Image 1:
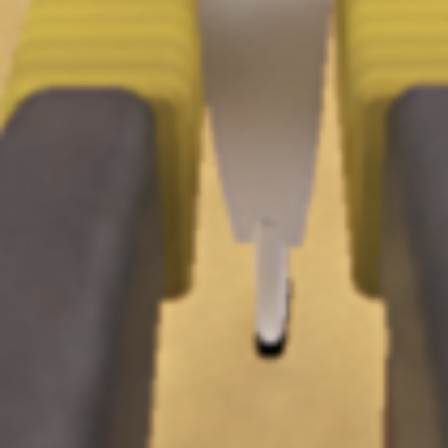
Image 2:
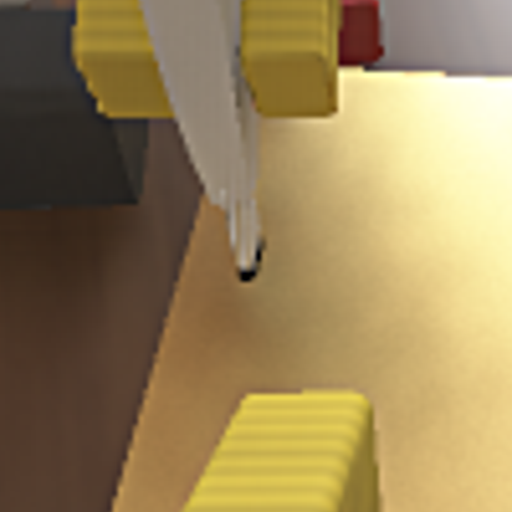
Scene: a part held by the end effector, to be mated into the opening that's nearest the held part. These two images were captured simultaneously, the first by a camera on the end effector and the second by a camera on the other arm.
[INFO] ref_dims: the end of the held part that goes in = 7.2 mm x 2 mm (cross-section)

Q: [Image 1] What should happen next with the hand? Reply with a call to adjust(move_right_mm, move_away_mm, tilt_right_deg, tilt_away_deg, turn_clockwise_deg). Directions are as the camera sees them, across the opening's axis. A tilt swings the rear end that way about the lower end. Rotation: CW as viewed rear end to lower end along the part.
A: adjust(0.0, 0.0, 0, 0, 0)
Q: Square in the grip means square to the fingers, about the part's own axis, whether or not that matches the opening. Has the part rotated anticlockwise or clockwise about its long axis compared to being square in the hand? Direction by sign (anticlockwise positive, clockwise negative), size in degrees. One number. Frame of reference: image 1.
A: -5
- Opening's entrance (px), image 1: [273, 315]
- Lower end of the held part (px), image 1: [273, 307]
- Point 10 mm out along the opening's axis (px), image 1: [272, 228]
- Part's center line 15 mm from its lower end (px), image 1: [272, 170]
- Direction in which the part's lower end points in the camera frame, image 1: [0.01, 0.73, 0.68]
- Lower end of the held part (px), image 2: [249, 253]
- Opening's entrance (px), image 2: [251, 258]
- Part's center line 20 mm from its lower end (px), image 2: [223, 129]
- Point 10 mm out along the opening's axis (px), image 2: [238, 200]
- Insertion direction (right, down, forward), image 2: [-0.04, 0.59, 0.81]
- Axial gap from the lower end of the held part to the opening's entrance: 1.0 mm
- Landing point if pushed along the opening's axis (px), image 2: [251, 258]
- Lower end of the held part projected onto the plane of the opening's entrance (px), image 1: [273, 315]
